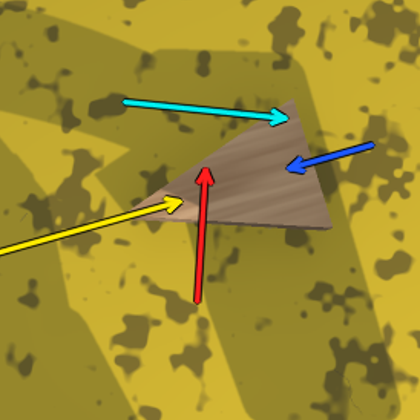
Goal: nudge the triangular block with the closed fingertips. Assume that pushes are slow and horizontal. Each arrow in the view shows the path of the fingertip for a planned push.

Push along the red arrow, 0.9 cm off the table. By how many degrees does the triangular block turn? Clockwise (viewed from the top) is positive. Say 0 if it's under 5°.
42
